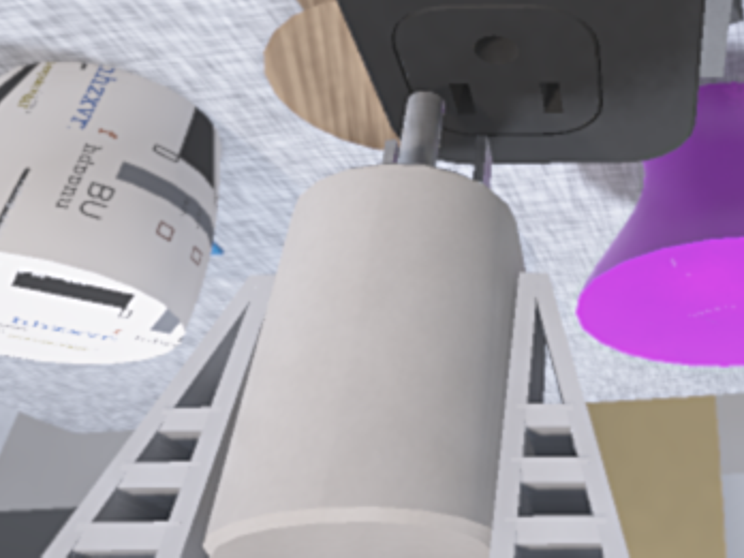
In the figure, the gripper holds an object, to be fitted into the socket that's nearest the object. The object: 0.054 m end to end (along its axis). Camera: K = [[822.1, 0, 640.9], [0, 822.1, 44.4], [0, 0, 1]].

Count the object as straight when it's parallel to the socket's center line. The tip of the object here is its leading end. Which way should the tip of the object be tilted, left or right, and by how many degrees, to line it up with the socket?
Right, 2 degrees
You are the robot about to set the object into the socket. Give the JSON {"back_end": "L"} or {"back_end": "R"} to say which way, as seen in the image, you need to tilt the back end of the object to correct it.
{"back_end": "L"}
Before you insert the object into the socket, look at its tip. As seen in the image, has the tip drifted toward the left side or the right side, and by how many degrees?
The left side, 2 degrees
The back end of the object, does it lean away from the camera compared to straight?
No
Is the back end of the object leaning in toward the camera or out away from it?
toward
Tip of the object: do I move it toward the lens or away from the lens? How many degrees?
Toward the lens, 5°
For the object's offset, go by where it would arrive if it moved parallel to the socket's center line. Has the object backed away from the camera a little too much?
Yes
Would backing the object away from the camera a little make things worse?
Yes
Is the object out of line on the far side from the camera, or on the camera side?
On the far side from the camera, 7.6 mm.
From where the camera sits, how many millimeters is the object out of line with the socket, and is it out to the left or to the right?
8.2 mm, to the left
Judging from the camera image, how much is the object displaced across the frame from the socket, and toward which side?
8.2 mm toward the left
